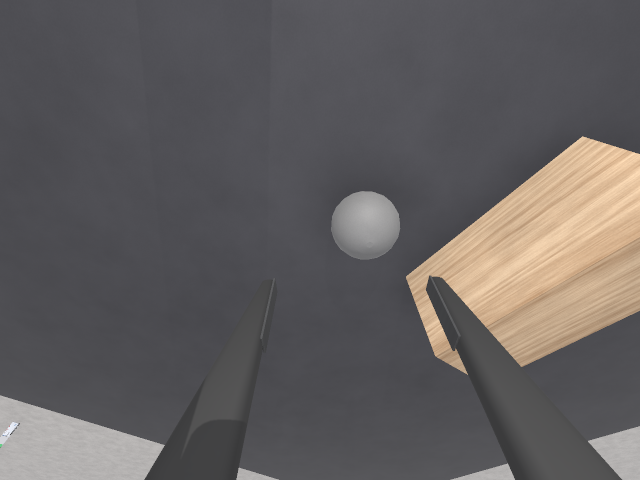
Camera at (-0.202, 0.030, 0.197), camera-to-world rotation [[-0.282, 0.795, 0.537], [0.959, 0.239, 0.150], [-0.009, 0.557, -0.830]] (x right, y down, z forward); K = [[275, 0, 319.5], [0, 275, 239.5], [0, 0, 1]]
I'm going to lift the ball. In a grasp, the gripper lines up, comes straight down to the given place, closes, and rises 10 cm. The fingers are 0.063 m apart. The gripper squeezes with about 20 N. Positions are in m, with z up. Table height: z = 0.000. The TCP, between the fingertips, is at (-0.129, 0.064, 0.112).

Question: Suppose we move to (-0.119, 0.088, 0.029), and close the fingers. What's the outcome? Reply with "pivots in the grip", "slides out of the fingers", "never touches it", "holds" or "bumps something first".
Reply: holds

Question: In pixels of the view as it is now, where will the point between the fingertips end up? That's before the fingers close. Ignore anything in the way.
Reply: (367, 219)

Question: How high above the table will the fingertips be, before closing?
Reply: 0.029 m

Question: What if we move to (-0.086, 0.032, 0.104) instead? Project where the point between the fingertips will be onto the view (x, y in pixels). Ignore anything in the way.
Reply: (260, 319)

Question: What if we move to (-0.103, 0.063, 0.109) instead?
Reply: (329, 319)

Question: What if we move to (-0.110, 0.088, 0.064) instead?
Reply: (370, 260)

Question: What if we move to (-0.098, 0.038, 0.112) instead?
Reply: (275, 319)

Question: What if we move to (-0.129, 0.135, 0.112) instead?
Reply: (496, 316)

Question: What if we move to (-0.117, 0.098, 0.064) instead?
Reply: (389, 255)

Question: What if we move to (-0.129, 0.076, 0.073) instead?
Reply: (365, 238)

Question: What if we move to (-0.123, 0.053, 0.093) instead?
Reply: (321, 261)
